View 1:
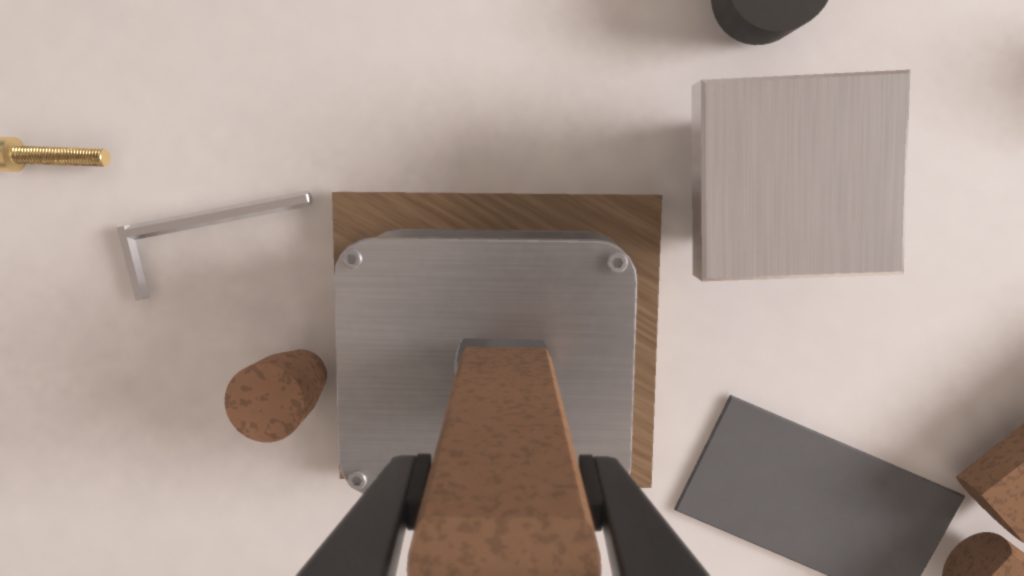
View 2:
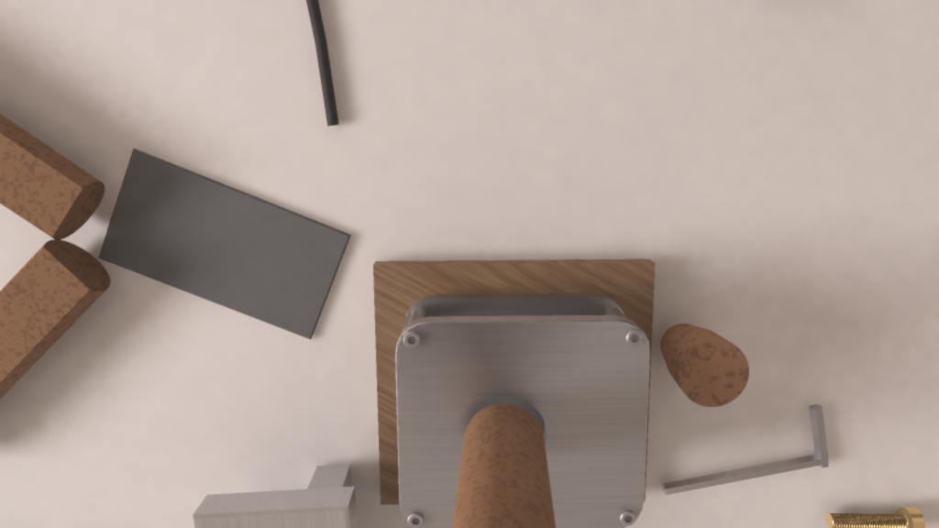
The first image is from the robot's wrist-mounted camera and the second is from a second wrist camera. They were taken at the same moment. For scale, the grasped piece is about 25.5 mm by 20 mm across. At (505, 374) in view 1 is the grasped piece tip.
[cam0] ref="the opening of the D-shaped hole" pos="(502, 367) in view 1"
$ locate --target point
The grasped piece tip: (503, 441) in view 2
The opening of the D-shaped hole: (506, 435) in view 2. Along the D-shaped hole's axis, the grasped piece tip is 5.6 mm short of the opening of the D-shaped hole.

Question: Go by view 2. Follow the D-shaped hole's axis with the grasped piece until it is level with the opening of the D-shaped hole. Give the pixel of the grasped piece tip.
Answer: (502, 434)
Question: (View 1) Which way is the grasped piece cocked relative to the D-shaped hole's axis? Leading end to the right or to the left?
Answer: Left
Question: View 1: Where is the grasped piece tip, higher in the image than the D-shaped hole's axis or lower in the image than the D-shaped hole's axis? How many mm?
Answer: Lower, 0.4 mm
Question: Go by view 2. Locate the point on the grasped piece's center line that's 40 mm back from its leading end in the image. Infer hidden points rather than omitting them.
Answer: (503, 508)
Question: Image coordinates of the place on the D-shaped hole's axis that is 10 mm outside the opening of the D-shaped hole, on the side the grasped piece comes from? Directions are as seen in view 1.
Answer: (500, 376)
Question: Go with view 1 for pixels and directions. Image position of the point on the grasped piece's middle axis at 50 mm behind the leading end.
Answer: (505, 438)
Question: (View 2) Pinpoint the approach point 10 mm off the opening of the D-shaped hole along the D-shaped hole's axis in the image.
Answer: (508, 449)
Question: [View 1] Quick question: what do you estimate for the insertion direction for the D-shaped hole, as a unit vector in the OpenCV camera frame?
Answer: [0.05, -0.14, 0.99]
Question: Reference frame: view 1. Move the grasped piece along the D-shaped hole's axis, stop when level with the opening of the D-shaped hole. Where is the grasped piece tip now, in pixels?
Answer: (506, 368)
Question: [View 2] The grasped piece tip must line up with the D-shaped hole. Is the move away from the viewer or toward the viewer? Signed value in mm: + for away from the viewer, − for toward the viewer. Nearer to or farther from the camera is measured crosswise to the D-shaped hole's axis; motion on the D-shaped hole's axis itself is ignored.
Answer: 0.6
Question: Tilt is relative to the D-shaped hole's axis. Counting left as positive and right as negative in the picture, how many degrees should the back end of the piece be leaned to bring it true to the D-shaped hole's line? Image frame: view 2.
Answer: -3°
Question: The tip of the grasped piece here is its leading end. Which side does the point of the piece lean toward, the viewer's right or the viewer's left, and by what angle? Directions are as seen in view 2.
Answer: The viewer's right, 3°
